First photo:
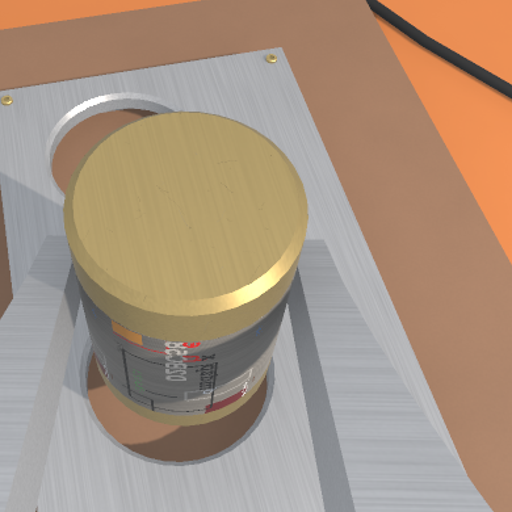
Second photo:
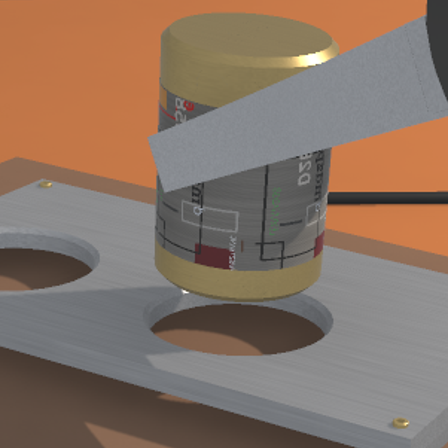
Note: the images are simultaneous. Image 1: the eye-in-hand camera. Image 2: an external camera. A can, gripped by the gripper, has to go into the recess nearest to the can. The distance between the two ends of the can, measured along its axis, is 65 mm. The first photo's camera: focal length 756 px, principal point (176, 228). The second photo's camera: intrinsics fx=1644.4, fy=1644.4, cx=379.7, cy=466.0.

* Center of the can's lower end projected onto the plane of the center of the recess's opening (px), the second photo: (236, 313)
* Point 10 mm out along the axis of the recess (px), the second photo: (239, 283)
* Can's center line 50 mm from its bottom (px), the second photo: (247, 93)

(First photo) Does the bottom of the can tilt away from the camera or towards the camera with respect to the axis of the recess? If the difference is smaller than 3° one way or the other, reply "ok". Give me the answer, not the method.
ok
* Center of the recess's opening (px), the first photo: (177, 368)
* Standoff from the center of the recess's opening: 12.6 mm
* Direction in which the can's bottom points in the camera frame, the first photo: [0.00, 0.53, 0.85]
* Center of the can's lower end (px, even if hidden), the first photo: (183, 340)
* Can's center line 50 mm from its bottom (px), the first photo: (185, 241)

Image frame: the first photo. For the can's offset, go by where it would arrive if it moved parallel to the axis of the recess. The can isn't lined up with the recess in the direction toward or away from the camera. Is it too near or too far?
Too far

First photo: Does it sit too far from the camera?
Yes.
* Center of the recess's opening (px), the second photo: (238, 317)
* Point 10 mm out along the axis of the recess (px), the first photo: (177, 352)

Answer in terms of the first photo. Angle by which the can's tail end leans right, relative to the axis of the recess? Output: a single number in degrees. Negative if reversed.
0.0
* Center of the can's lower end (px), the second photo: (237, 271)

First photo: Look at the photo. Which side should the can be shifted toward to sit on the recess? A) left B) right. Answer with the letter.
A

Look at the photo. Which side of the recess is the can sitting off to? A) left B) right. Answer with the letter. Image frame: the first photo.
B
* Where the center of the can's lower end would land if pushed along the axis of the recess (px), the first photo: (182, 361)
